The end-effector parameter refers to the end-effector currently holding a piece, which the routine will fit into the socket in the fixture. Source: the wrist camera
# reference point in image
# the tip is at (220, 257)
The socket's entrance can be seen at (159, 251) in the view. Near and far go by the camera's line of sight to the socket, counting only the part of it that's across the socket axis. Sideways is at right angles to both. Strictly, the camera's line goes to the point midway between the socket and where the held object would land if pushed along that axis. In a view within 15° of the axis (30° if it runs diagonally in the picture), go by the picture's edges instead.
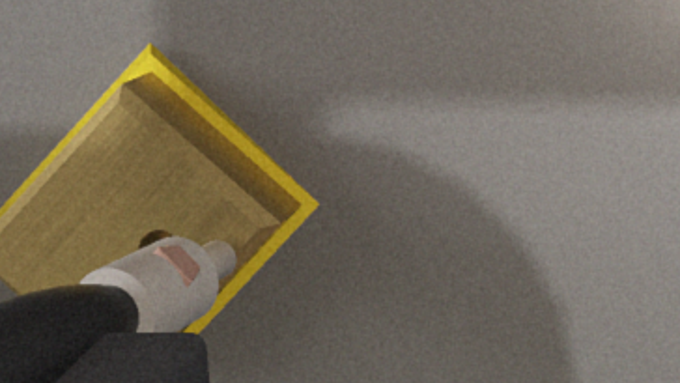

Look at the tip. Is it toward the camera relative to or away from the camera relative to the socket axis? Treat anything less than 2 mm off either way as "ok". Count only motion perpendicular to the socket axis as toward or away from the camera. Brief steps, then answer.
Tip at (220, 257), socket at (159, 251)
Gap along the axis ≈ 0.6 mm
Pushed straight in, it lands at (222, 256)
Its miss has a component of 44.2 px toward the camera
Scale that way ≈ 8.62 px/mm
Offset = 44.2 / 8.62 = 5.1 mm
Answer: toward
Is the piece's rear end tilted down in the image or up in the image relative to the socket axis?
up
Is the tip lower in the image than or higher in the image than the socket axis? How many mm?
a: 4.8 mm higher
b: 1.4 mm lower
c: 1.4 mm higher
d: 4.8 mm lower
d
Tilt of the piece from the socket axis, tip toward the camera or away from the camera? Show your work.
If it were straight, the piece would be seen about 29° from end-on
It's seen about 39° from end-on
Its rear end leans 39 - 29 = 10° away from the camera, so its tip points toward the camera
Answer: toward
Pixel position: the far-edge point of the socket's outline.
(143, 263)
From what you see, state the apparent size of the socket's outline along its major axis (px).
43 px
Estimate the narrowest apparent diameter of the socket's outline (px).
40 px
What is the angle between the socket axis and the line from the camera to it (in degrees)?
31°
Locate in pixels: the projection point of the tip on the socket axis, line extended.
(157, 252)
